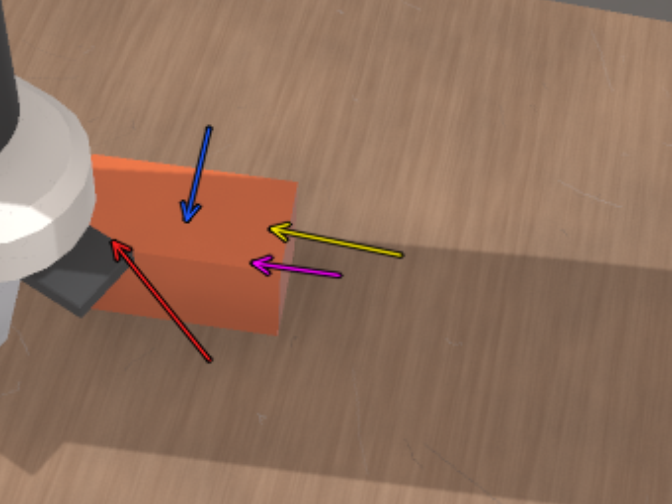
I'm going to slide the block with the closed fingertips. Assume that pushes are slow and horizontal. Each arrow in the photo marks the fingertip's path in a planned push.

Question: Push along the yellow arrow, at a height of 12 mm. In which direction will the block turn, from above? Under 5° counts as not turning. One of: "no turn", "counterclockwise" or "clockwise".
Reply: counterclockwise
